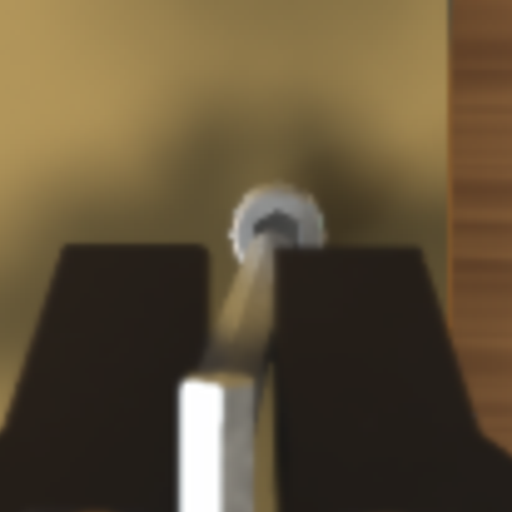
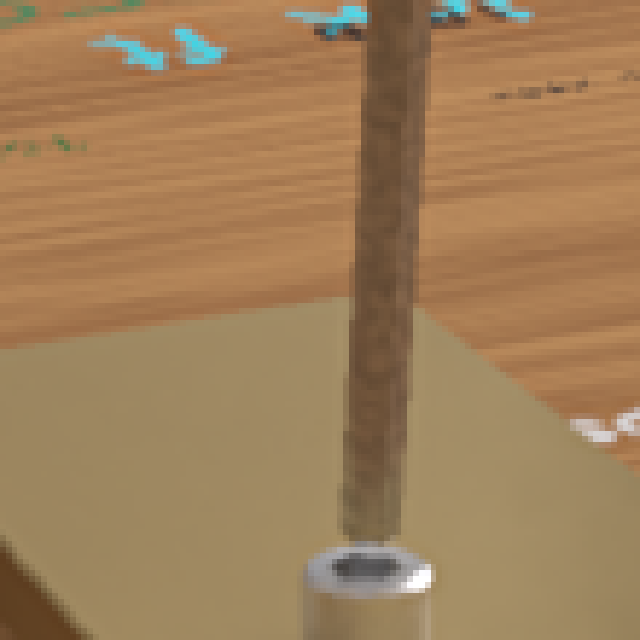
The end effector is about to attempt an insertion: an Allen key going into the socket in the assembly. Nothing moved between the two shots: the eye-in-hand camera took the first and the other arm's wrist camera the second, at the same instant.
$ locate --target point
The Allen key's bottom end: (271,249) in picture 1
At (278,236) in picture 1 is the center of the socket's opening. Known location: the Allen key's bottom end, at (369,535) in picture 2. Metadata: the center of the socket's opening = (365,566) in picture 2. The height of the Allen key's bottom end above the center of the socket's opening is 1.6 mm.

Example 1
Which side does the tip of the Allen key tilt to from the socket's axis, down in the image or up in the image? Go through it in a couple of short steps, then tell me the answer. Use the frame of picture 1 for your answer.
Tip at (271,249)
50 mm back along its center line: (237,361)
If it were straight, that would be at (267,394)
The difference has a component of 32.8 px up in the image
At about 18.04 px/mm, that's 32.8 / 18.04 = 1.8 mm
Its back end leans asin(1.8 / 50) = 2° that way, so its tip points down in the image
Answer: Down
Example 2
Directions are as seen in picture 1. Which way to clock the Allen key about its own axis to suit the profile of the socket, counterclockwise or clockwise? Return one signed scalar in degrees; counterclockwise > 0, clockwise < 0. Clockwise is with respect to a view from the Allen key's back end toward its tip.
0
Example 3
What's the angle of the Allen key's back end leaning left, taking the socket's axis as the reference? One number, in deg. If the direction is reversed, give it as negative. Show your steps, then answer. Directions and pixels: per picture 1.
Tip at (271,249)
50 mm back along its center line: (237,361)
If it were straight, that would be at (267,394)
The difference has a component of 29.9 px left
At about 18.22 px/mm, that's 29.9 / 18.22 = 1.6 mm
Its back end leans asin(1.6 / 50) = 2° that way, so its tip points right
Answer: 2
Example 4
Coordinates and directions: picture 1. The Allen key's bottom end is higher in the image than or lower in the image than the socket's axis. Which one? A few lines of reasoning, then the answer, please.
Tip at (271,249), socket at (278,236)
Gap along the axis ≈ 1.6 mm
Pushed straight in, it lands at (271,246)
Its miss has a component of 10.3 px down in the image
Scale that way ≈ 11.99 px/mm
Offset = 10.3 / 11.99 = 0.9 mm
Answer: Lower
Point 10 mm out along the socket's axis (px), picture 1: (278,256)
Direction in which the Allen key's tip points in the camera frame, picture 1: [0.08, -0.01, 1.00]
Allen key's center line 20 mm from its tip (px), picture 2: (387,218)
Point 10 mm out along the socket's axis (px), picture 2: (366,410)
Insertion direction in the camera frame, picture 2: [0.08, 0.89, 0.45]
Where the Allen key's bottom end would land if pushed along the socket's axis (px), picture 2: (369,560)
